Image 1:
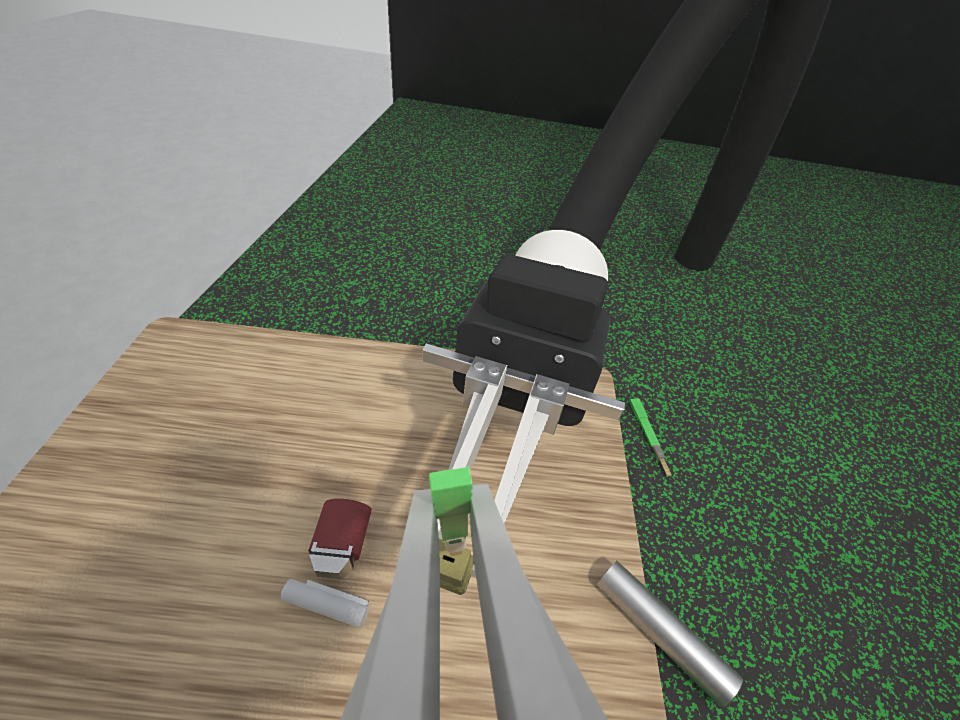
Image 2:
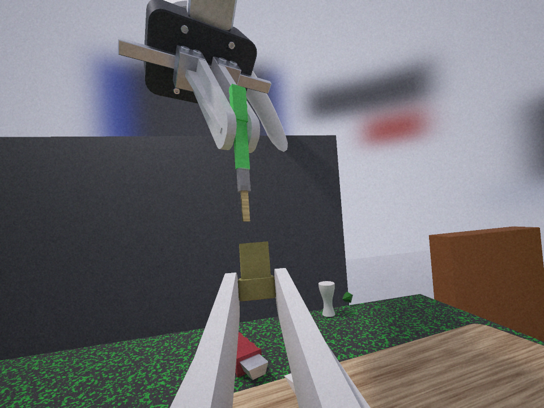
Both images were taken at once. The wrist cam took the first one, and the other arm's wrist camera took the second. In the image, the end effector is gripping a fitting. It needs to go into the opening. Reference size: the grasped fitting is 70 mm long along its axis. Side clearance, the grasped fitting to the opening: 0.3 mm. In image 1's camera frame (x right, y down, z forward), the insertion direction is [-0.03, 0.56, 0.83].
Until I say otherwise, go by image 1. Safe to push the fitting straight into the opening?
No. Twist the fitting 29.3 degrees clockwise, as seen from its tail end. Shift the fitting 0.0027 m left. Then guide it straight in.
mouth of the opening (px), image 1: [448, 558]
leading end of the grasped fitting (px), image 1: [456, 553]
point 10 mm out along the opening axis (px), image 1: [447, 552]
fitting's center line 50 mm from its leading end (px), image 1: [452, 509]
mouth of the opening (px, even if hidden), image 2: [253, 243]
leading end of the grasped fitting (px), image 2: [246, 221]
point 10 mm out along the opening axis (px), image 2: [252, 221]
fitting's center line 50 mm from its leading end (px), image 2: [239, 123]
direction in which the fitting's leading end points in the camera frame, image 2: [0.09, 0.98, -0.20]
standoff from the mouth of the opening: 0.0104 m
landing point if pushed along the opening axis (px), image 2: [247, 243]
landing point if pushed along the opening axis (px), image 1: [456, 560]
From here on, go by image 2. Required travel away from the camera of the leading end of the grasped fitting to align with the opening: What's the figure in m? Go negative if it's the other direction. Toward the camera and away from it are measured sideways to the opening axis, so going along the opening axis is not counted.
0.0004
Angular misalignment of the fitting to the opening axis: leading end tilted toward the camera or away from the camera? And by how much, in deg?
0.0 degrees
